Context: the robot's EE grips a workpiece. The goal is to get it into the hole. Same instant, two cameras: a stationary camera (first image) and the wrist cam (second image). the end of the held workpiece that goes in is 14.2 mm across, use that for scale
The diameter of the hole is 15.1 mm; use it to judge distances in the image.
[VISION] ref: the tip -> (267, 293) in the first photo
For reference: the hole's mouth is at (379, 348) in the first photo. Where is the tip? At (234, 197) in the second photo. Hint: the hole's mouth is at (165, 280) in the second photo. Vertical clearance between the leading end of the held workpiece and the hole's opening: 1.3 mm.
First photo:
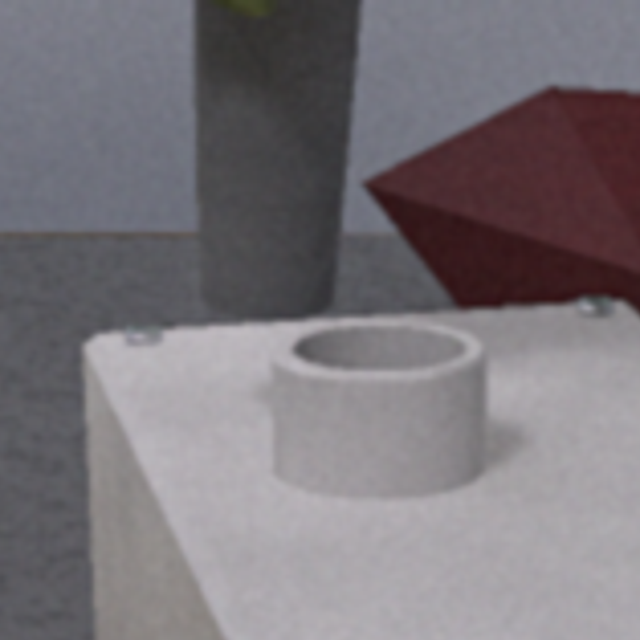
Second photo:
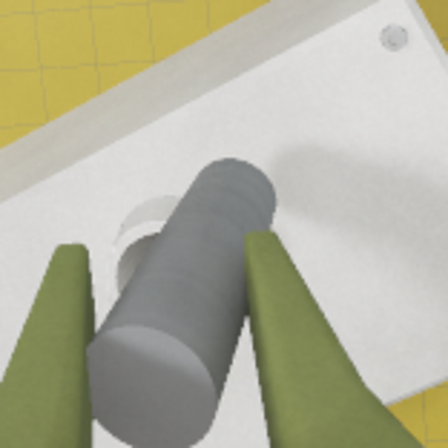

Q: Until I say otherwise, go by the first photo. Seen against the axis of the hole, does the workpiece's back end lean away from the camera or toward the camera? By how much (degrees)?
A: Toward, 10 degrees
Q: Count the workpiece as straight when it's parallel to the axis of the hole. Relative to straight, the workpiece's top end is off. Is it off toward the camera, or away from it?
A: toward
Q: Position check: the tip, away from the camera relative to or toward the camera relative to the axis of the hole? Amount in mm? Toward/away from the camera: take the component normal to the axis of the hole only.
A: Away, 14.4 mm
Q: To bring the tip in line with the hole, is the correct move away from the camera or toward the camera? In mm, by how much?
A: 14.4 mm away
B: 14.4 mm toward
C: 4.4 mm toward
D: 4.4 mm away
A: B
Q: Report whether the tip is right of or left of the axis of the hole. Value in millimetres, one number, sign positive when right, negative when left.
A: -9.9
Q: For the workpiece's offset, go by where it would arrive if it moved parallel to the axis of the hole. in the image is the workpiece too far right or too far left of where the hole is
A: too far left
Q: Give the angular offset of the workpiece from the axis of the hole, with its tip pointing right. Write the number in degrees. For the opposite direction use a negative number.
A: -3
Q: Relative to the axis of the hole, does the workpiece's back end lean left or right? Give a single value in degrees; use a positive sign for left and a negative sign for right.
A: -3
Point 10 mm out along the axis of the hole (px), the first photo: (379, 231)
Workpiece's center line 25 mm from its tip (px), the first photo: (277, 19)
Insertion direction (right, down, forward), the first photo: [0.02, 0.89, 0.45]
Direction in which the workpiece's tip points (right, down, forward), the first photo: [-0.03, 0.80, 0.60]
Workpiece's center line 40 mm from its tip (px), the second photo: (158, 363)
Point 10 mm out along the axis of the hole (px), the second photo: (156, 312)
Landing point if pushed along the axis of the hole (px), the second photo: (234, 194)
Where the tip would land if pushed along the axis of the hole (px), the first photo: (267, 307)
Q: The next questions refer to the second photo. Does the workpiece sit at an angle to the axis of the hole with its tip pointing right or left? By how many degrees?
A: Right, 7 degrees
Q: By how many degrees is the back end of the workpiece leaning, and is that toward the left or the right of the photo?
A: 7°, toward the left.
